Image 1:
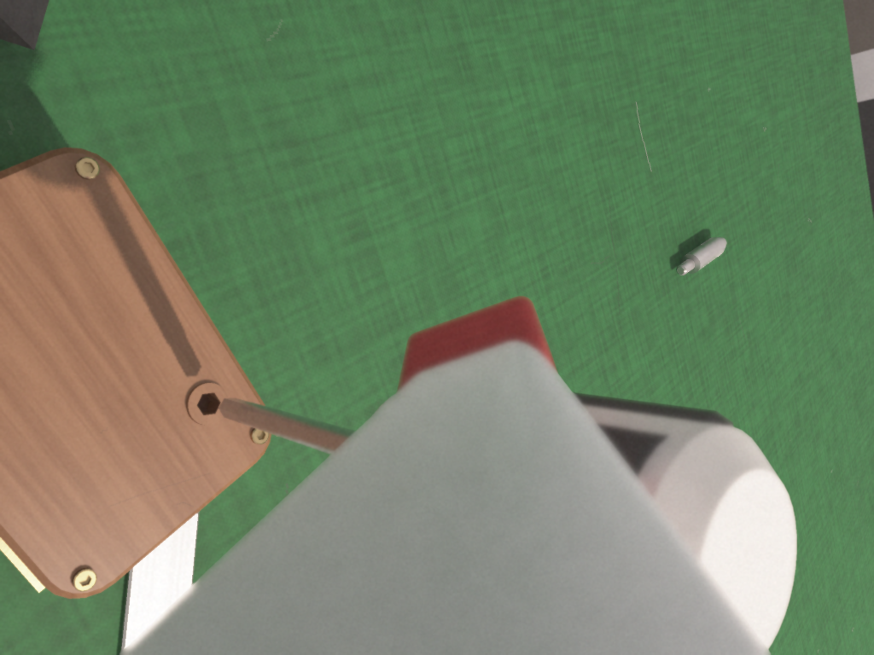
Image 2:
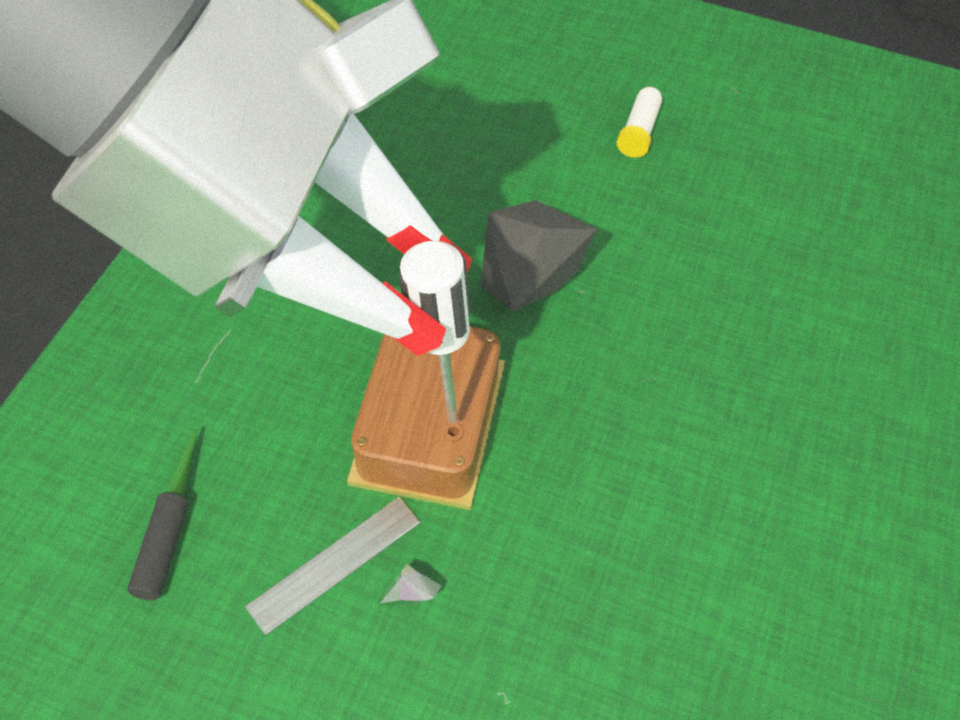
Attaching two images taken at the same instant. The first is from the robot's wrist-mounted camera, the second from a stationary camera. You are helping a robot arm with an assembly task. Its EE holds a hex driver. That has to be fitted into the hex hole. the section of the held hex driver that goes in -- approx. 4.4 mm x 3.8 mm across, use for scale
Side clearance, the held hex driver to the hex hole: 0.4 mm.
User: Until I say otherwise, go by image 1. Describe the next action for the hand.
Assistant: Tilt the hex driver's tail end 3 deg toward the top of the picture and 3 deg further from the camera, pivoting on its tip. Roll it 4 deg anticlockwise, as seen from its tail end. Then push it straight in.
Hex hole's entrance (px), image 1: (208, 403)
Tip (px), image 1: (228, 407)
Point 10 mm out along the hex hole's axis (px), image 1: (229, 407)
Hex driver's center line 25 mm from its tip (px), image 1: (283, 424)
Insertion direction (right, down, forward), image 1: [-0.67, 0.01, 0.74]
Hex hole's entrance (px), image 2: (453, 431)
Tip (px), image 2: (453, 419)
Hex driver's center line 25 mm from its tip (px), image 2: (448, 388)
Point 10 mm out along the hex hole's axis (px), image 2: (453, 420)
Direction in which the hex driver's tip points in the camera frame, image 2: [0.05, 0.56, 0.82]
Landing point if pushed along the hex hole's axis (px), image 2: (452, 431)
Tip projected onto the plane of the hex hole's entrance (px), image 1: (208, 403)
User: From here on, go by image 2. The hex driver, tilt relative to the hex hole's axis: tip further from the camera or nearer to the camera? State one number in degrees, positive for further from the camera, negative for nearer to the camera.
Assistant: -1
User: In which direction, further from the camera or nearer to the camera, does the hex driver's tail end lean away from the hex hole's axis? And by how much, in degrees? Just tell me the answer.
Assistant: Further, 1 deg
